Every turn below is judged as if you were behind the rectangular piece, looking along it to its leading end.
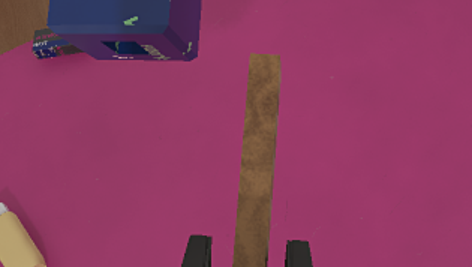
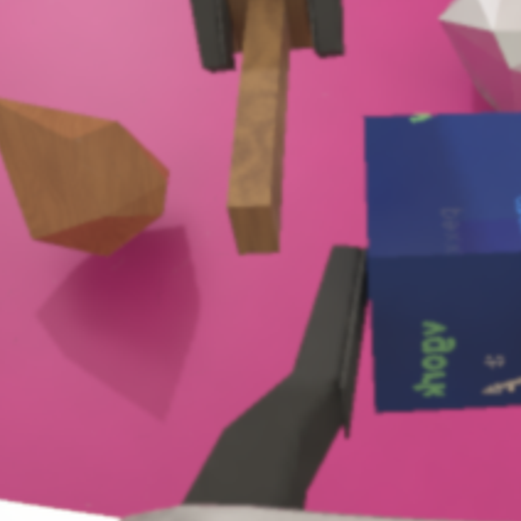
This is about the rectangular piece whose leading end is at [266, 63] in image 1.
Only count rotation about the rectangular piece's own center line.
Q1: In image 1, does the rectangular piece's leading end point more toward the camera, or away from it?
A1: away
